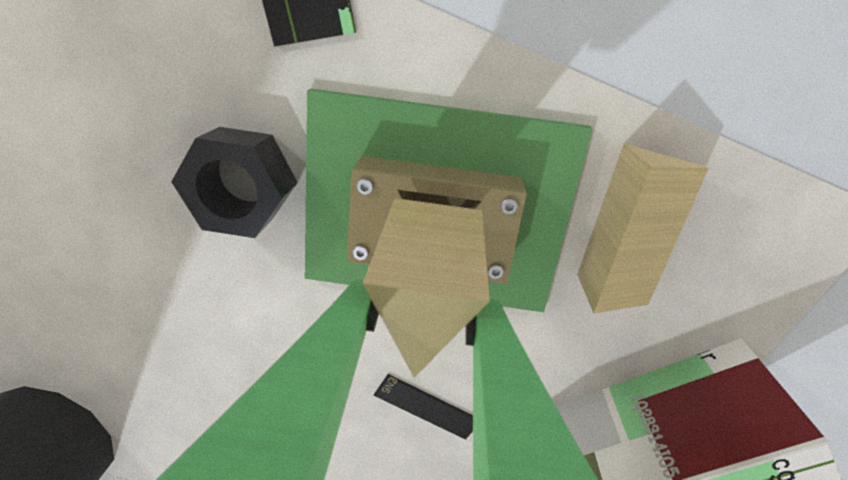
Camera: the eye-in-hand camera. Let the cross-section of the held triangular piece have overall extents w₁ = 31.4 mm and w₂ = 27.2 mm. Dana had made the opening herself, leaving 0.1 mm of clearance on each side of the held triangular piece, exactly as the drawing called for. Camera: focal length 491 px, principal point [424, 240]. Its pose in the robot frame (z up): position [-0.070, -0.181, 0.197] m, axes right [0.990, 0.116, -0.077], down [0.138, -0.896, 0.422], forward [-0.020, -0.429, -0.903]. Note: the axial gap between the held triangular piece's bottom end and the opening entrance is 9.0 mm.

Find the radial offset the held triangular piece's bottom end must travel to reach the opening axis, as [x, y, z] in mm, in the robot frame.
[0.1, 0.0, 0.0]
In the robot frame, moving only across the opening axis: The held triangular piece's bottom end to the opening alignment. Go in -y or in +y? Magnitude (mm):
0.0 mm
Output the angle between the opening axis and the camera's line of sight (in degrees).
23 degrees
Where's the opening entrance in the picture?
[436, 217]
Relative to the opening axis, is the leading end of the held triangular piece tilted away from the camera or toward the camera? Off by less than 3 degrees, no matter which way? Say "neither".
neither
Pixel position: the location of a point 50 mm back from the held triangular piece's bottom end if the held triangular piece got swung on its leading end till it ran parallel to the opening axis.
[424, 300]
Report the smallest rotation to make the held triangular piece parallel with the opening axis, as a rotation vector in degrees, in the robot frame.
[0, 0, 0]
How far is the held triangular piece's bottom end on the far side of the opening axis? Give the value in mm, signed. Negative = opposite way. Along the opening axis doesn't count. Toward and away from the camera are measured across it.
0.0
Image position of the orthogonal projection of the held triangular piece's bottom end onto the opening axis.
[435, 227]
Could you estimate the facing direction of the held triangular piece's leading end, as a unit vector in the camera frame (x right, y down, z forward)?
[0.08, -0.42, 0.90]
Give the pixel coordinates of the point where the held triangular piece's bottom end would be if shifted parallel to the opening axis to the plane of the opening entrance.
[436, 217]
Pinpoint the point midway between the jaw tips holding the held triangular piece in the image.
[425, 295]
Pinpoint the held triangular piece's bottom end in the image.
[434, 227]
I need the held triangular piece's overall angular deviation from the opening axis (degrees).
0 degrees
